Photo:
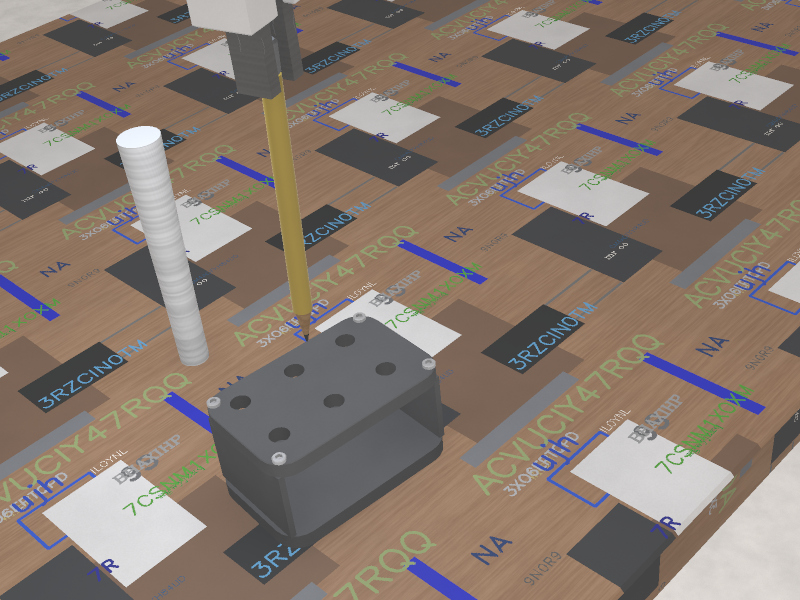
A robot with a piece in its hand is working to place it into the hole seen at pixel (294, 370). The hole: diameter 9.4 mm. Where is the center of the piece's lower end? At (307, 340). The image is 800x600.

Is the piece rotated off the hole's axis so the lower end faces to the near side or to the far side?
Near side

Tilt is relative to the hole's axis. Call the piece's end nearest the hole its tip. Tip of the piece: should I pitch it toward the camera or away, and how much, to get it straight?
Away, 2.3°

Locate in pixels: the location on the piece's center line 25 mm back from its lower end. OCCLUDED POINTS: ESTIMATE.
(300, 293)

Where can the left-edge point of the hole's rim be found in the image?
(283, 372)

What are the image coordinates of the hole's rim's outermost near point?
(295, 377)

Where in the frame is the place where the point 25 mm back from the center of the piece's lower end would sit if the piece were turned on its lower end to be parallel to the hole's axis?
(298, 295)

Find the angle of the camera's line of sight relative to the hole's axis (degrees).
50.7

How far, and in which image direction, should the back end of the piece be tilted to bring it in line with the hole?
1.9° to the left

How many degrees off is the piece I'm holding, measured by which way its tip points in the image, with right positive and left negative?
-1.9°

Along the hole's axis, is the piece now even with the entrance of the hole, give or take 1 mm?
No

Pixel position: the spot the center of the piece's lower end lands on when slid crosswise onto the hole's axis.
(287, 334)

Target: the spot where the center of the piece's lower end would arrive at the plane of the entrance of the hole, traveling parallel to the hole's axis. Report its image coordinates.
(313, 376)

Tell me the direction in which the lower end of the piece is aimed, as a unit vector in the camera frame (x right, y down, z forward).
[0.07, 0.83, 0.56]

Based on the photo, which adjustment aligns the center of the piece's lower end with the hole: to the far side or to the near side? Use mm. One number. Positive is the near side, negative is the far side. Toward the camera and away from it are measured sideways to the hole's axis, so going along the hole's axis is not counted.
-6.9
